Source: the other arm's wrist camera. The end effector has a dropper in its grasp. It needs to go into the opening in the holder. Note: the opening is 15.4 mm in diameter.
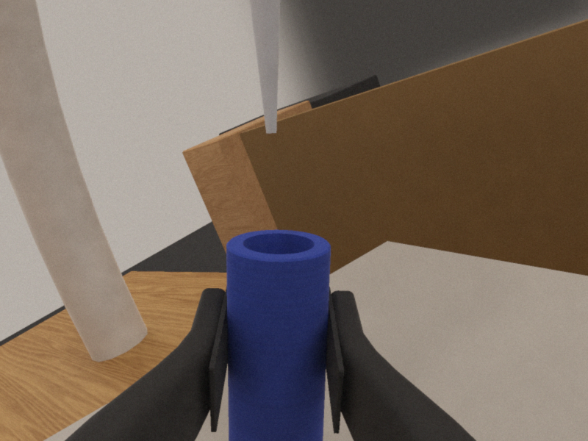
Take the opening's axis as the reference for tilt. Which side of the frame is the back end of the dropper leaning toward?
Left

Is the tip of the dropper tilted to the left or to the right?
The tip is tilted to the right.

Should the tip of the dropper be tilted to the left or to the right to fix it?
The tip should be tilted to the left.

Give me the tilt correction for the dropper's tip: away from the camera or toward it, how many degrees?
Away from the camera, 3.0°

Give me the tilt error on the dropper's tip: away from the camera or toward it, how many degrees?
Toward the camera, 3.0°

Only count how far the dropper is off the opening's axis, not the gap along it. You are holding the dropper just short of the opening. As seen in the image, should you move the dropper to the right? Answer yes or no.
Yes

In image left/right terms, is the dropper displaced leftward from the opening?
Yes
